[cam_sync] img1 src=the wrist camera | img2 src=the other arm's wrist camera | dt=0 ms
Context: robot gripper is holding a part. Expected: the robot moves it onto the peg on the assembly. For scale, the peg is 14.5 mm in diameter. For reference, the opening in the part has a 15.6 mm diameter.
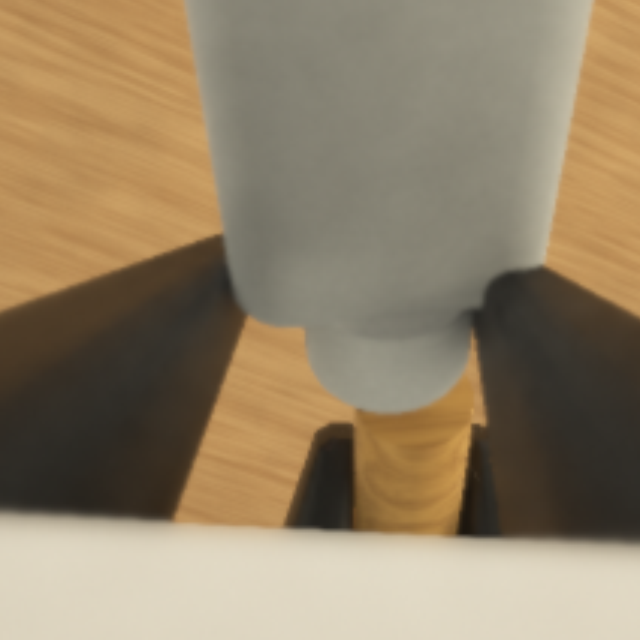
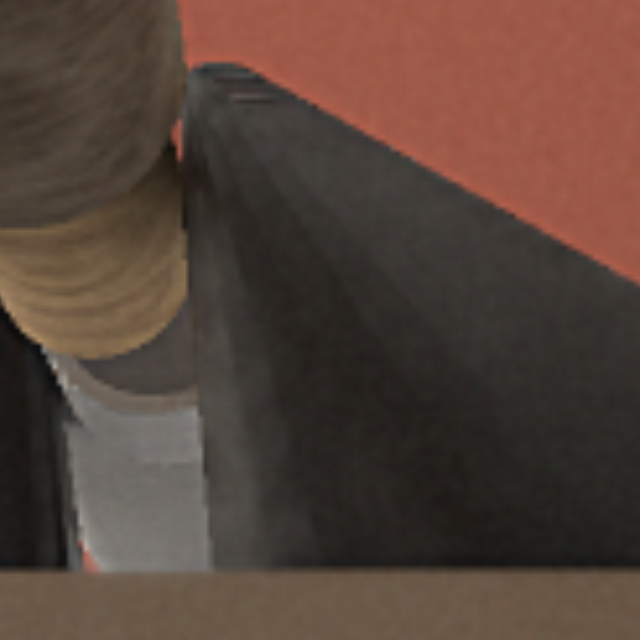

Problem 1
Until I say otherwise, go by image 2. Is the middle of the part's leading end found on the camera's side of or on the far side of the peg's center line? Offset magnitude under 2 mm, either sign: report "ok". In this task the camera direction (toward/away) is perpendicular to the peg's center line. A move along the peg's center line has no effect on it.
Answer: ok
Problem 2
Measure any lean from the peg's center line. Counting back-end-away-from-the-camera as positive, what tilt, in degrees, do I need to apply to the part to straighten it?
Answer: 5 degrees
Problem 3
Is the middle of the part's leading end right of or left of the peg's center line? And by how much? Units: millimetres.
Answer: Right, 3.4 mm
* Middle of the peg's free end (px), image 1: (414, 396)
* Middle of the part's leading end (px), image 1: (388, 341)
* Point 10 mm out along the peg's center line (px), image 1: (418, 344)
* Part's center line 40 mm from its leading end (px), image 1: (391, 73)
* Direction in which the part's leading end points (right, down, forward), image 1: [-0.01, 0.72, 0.69]
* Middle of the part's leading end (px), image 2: (153, 295)
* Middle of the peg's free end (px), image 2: (93, 256)
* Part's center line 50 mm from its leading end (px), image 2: (201, 462)
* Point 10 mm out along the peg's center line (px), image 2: (107, 293)
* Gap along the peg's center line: 10.7 mm
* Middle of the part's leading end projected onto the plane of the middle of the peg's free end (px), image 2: (142, 255)
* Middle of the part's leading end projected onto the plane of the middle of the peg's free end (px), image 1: (385, 398)
